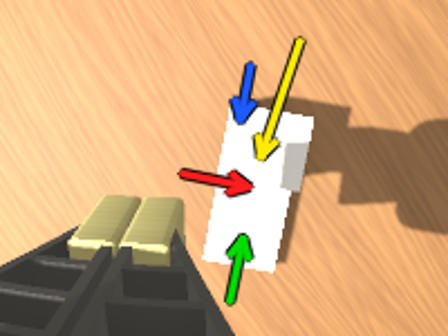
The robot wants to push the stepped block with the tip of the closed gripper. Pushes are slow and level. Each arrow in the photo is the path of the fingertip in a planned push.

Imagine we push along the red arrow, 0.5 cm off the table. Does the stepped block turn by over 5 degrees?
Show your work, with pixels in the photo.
The push goes from (182, 173) to (248, 186).
In the photo, it goes mostly right.
The center of mass is at (258, 168).
The push's line passes below the center of mass.
Pushing right, below the center of mass, turns it counterclockwise.
Answer: Yes.
